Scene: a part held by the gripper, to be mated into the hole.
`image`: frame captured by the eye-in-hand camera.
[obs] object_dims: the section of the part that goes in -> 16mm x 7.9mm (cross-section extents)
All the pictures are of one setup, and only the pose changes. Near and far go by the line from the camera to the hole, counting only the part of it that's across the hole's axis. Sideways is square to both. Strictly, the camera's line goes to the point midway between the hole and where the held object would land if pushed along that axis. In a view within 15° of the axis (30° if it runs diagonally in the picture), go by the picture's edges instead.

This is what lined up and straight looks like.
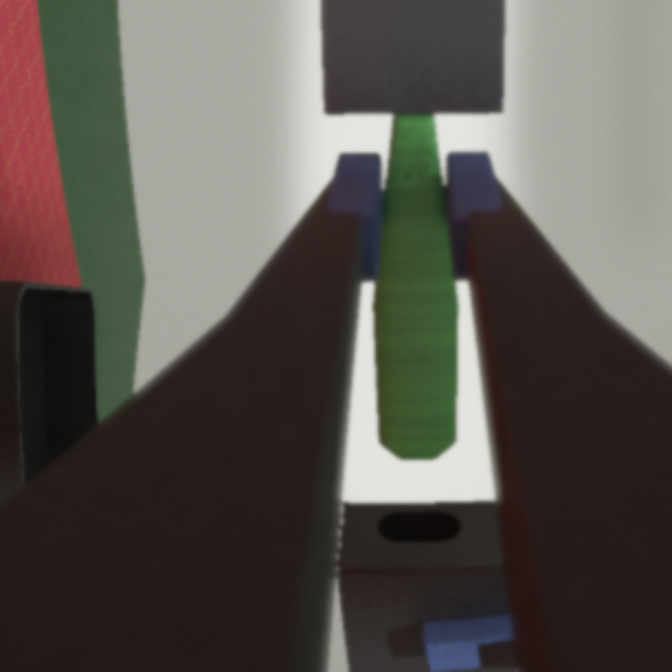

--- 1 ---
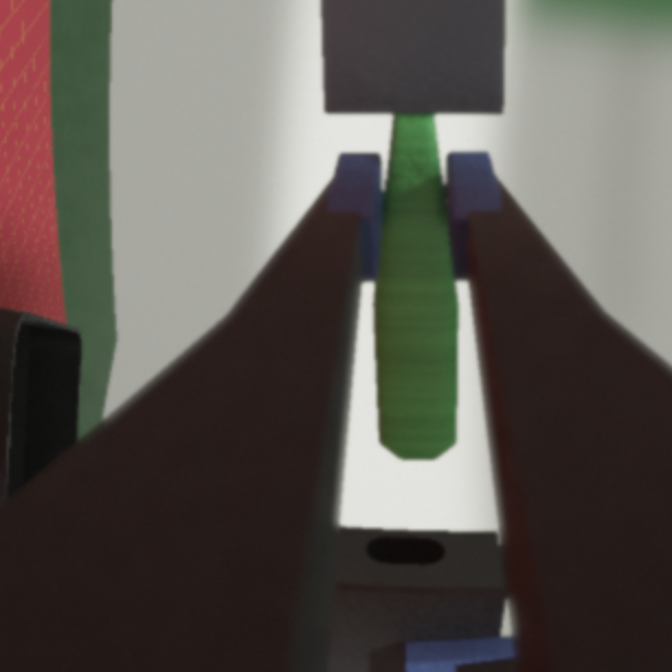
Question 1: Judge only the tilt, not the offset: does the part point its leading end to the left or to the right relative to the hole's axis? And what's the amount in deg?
Right, 3°
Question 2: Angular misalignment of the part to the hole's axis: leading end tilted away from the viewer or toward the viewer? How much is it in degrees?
Away, 6°
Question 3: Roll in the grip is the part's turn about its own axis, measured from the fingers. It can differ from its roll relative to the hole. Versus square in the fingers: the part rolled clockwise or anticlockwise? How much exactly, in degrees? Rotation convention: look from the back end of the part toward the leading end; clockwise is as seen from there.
Clockwise, 2°
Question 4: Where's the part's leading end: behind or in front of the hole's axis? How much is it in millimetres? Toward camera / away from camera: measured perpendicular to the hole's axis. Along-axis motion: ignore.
In front, 6.6 mm
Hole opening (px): (405, 550)
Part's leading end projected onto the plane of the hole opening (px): (410, 569)

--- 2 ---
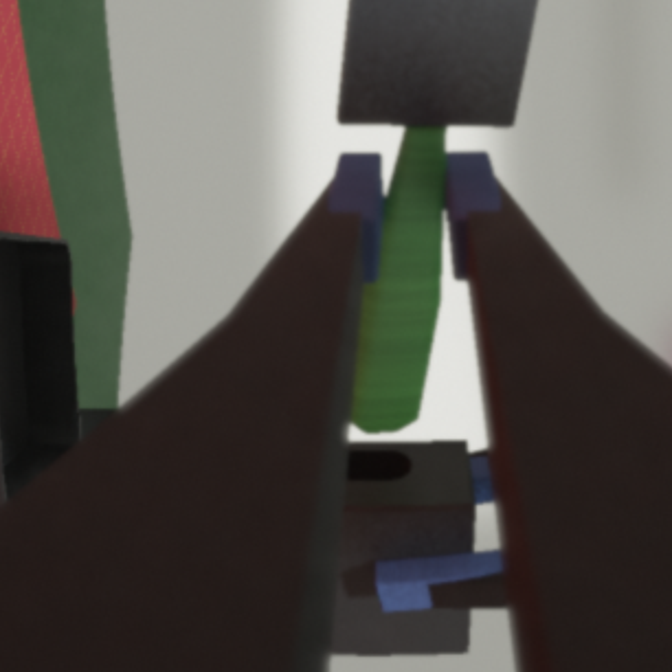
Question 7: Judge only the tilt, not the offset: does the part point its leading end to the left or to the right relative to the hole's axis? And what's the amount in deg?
Left, 7°
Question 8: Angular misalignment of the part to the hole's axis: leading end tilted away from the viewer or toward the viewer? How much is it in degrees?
Away, 6°
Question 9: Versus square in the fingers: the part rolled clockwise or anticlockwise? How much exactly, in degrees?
Anticlockwise, 13°
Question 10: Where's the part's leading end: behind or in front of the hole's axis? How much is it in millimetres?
0.0 mm
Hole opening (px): (370, 465)
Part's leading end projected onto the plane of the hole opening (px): (382, 464)

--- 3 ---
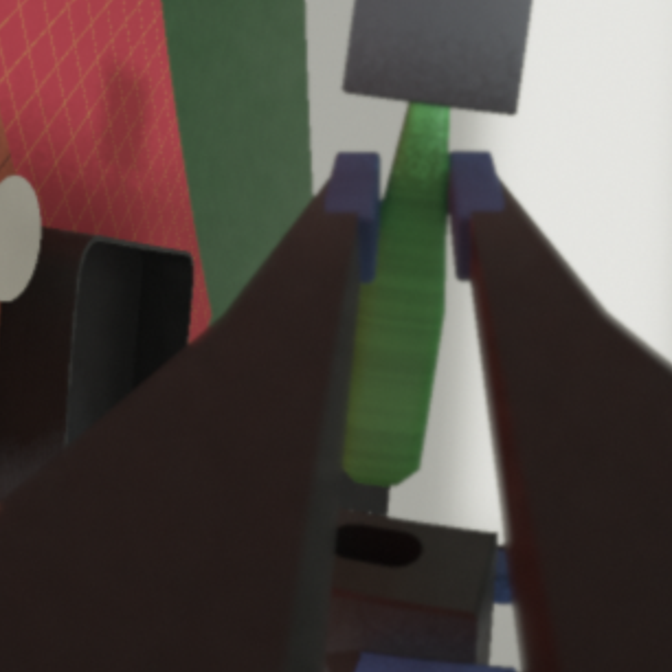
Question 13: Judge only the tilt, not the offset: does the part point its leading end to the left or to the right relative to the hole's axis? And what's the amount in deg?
Left, 9°
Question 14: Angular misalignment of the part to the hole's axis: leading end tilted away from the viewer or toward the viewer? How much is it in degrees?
Toward, 11°
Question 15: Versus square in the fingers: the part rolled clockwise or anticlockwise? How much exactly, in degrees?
Anticlockwise, 1°
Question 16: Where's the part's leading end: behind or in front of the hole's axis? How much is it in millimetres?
Behind, 8.1 mm
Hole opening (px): (374, 545)
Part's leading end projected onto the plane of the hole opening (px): (378, 515)

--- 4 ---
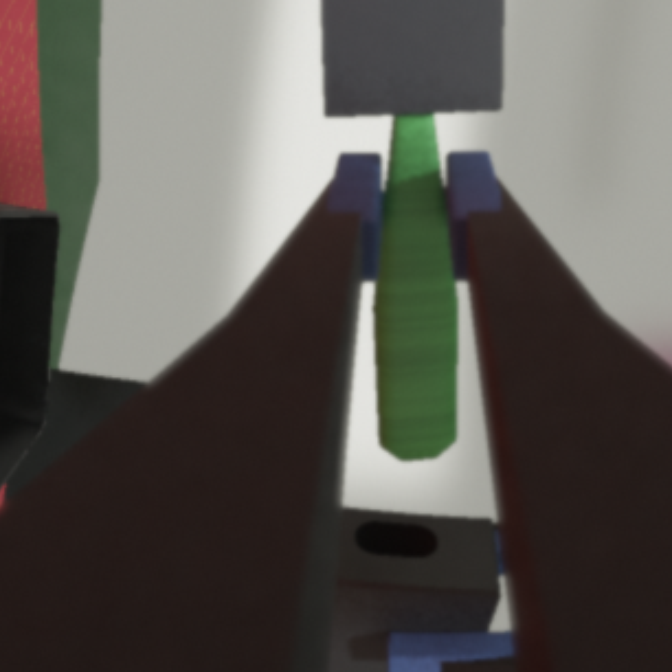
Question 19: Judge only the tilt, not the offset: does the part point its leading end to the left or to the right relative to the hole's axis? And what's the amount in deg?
Right, 9°
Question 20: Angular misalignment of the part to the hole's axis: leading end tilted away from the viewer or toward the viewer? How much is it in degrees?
Toward, 4°
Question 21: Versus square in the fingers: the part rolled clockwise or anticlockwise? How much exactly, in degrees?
Anticlockwise, 8°
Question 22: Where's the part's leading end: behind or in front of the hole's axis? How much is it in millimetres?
Behind, 4.6 mm
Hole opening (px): (396, 539)
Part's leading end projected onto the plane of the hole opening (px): (403, 525)

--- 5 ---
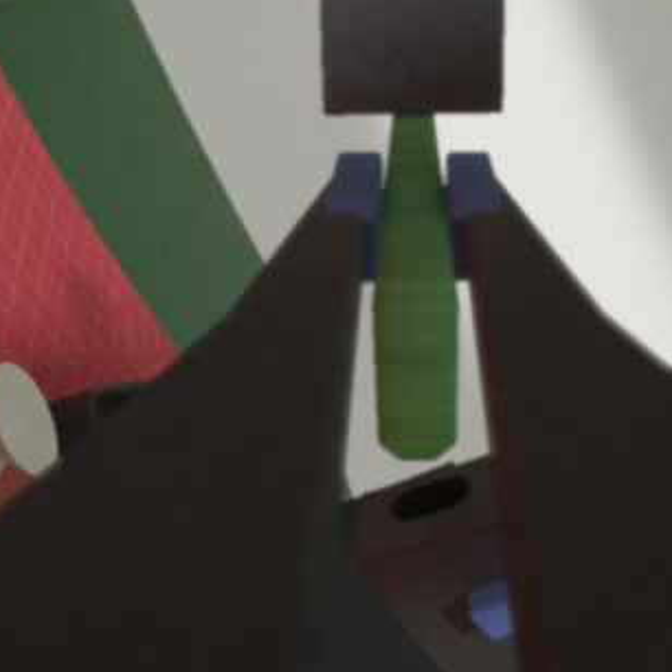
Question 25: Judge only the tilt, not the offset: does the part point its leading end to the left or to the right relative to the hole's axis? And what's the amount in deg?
Left, 22°
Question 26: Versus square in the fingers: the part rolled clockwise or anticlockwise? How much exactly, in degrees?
0°
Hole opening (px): (430, 498)
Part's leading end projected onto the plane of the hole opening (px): (443, 494)
